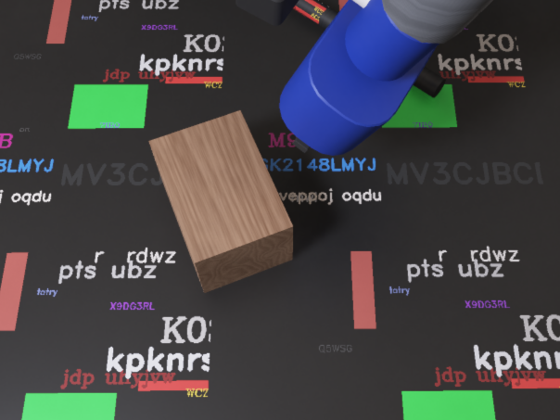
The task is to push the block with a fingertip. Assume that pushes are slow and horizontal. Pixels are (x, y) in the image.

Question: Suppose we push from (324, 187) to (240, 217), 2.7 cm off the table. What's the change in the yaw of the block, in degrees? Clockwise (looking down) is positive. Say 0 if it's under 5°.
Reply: 29
